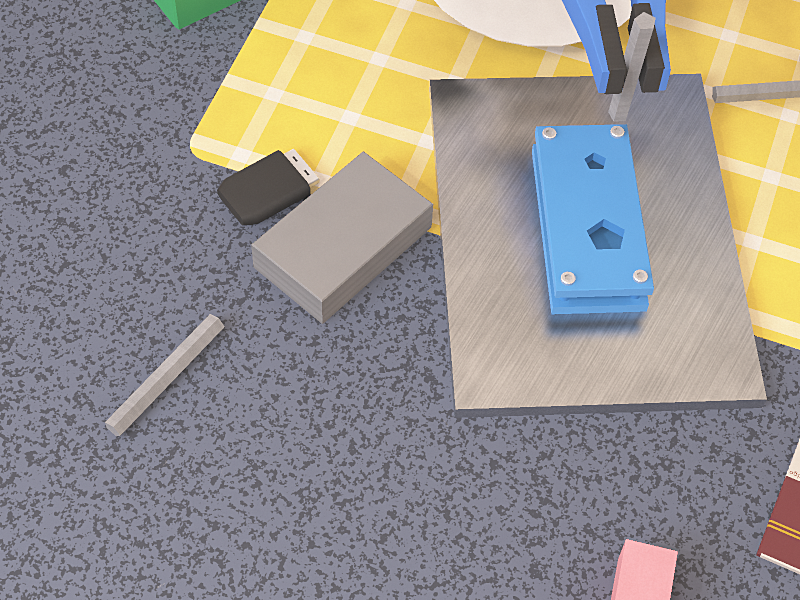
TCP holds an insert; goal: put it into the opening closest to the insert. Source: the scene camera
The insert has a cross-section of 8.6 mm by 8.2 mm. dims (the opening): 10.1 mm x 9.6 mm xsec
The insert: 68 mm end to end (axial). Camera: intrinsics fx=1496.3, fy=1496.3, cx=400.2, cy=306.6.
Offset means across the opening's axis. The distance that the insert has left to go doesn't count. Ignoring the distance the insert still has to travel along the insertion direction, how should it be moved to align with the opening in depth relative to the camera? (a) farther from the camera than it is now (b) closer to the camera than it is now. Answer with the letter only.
b

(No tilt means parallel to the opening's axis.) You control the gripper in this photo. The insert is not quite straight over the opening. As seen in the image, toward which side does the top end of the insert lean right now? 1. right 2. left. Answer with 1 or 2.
1

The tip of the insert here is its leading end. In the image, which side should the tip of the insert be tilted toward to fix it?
Right

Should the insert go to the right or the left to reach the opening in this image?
The left

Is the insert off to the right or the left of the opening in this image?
The right

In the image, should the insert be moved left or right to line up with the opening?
Left

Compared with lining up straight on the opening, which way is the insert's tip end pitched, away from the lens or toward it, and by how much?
Away from the lens, 6°

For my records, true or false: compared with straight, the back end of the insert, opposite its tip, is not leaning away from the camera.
True

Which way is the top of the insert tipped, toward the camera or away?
toward
